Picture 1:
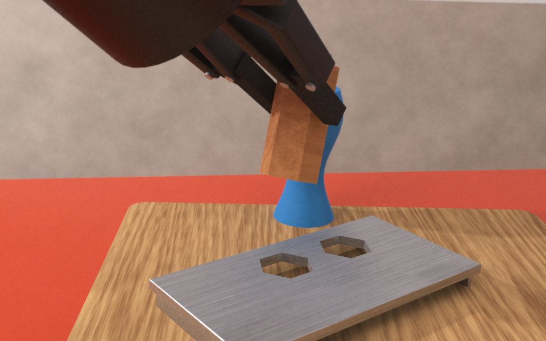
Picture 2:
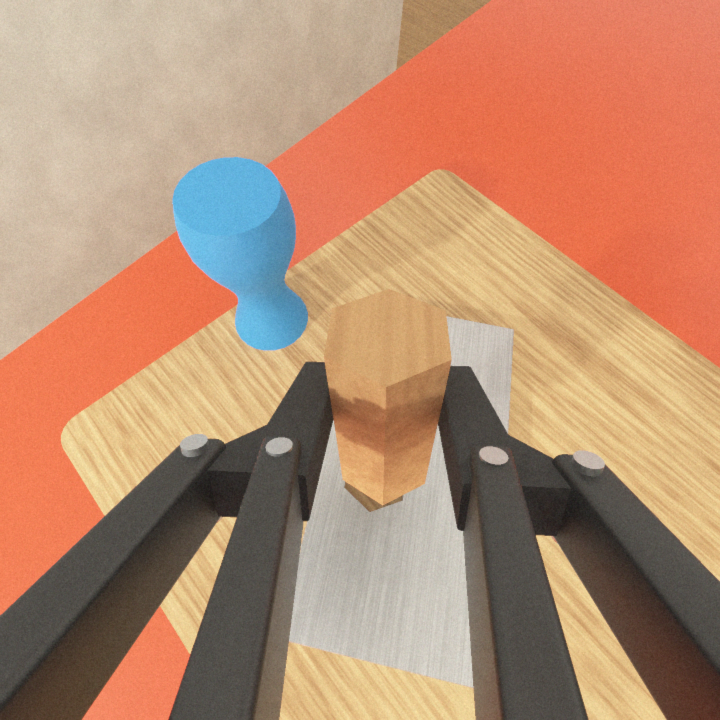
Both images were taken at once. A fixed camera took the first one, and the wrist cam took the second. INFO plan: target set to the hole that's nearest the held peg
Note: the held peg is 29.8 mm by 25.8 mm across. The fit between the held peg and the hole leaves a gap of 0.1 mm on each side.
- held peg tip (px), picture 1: (287, 178)
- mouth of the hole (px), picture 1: (286, 265)
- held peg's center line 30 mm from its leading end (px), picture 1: (299, 118)
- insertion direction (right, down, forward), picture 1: [-0.04, 0.95, 0.31]
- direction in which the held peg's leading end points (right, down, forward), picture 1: [-0.19, 0.98, 0.03]
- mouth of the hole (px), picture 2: (376, 476)
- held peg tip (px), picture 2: (384, 460)
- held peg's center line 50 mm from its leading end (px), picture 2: (387, 357)
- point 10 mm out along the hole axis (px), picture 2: (378, 473)
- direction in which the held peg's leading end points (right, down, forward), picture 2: [0.03, 0.67, 0.75]
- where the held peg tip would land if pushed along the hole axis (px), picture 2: (374, 478)
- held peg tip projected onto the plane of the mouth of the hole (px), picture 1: (284, 265)

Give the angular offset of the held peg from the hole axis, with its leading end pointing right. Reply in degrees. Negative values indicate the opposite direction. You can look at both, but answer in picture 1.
-8

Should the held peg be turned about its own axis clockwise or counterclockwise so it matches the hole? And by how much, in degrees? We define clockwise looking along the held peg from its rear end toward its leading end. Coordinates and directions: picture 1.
clockwise, 8°

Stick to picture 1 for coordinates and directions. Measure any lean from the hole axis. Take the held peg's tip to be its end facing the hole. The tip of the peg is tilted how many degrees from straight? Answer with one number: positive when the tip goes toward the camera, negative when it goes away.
+16°
